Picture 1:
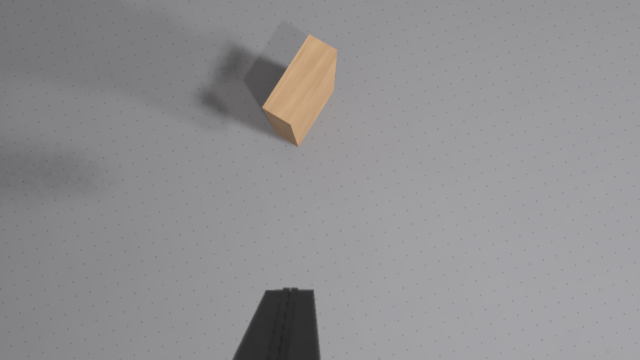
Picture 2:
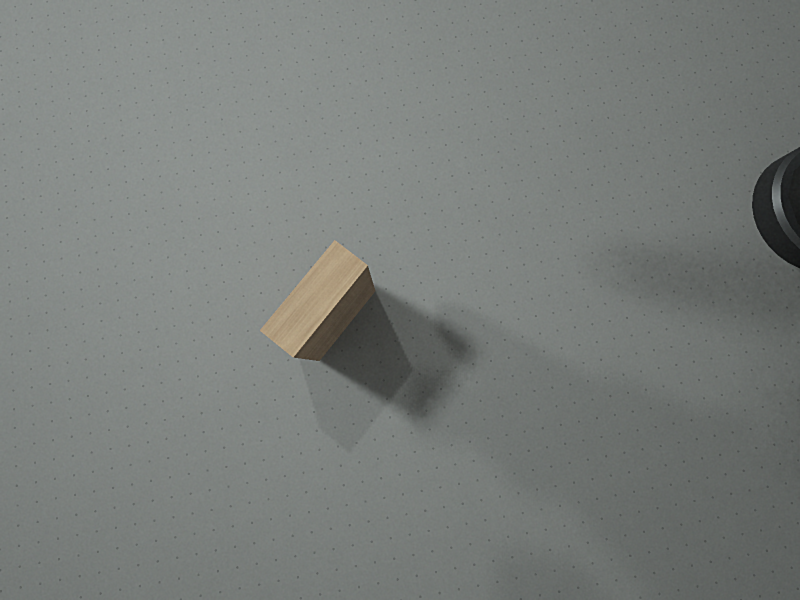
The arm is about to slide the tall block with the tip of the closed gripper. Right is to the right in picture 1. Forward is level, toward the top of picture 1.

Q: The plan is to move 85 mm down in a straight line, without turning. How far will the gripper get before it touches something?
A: All the way
